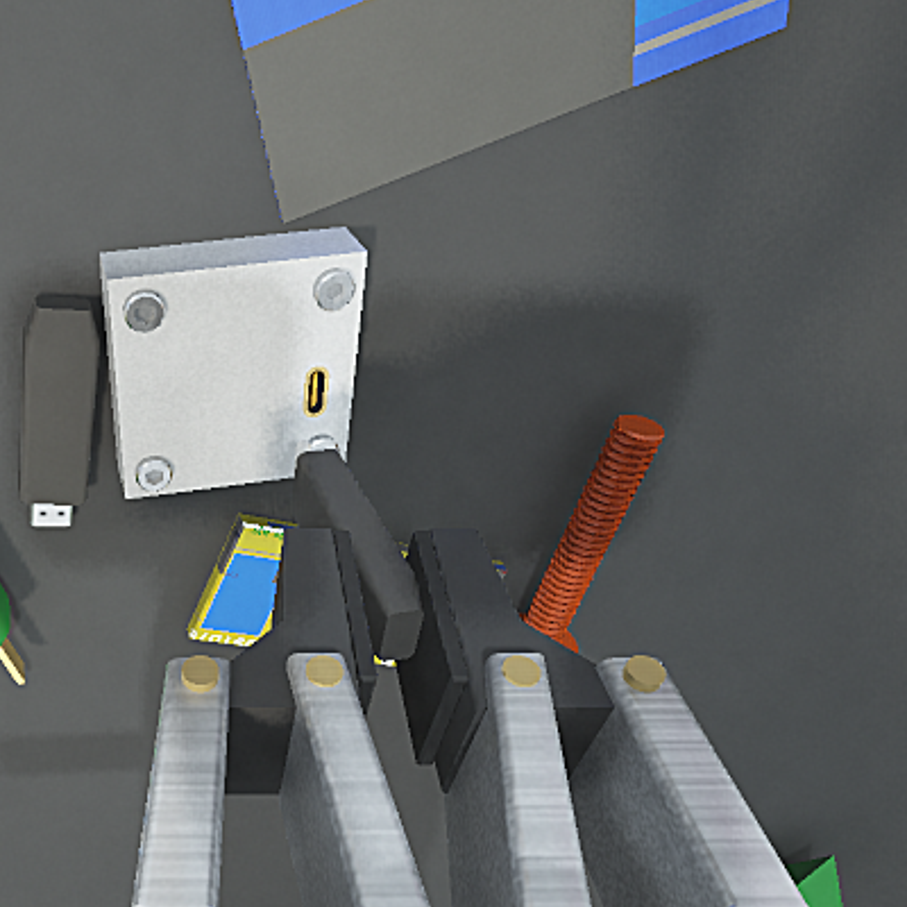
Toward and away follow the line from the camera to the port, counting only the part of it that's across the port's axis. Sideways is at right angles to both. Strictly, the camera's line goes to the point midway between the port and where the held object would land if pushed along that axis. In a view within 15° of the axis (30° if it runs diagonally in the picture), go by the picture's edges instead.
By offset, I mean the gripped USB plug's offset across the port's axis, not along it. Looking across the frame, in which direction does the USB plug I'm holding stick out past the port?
To the left.
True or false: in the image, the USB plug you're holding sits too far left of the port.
True
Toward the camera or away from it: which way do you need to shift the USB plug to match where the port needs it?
Toward
